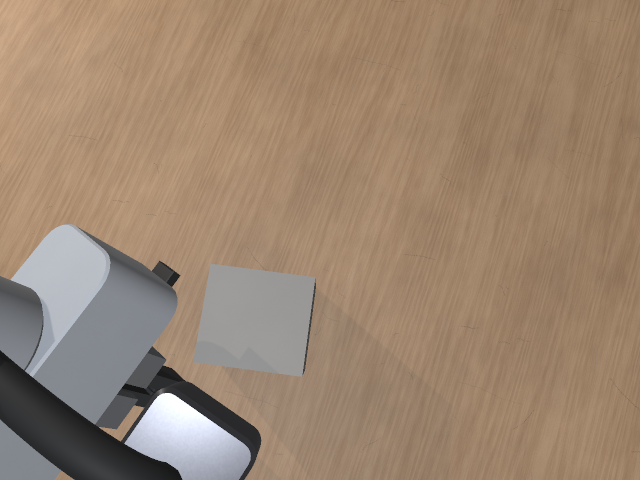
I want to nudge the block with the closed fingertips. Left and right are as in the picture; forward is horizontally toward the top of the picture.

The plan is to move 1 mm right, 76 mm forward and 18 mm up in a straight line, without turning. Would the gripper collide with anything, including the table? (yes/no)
no
